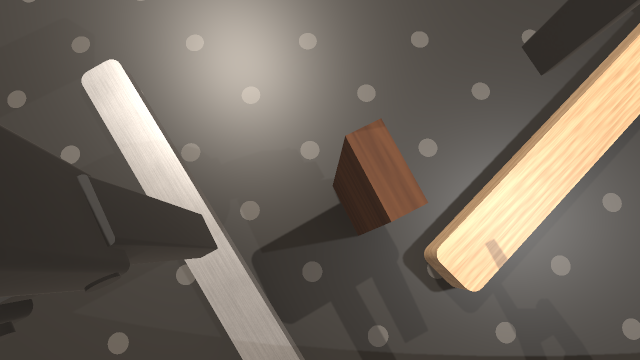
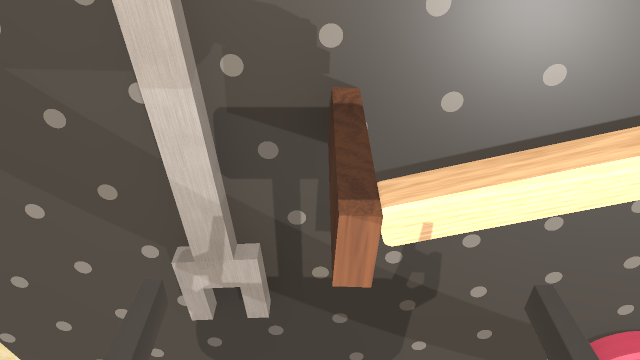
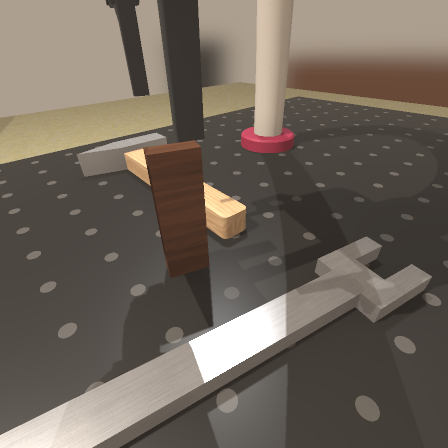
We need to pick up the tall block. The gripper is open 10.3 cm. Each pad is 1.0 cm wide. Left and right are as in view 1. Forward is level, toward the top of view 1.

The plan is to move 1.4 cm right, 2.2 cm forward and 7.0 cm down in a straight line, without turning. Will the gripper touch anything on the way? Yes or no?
No
